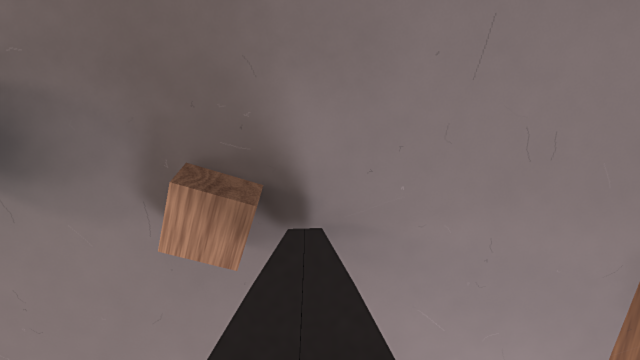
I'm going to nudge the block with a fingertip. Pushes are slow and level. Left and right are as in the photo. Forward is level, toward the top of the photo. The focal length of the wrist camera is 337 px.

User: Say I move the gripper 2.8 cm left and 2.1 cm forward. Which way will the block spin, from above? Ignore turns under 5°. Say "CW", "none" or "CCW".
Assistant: CCW
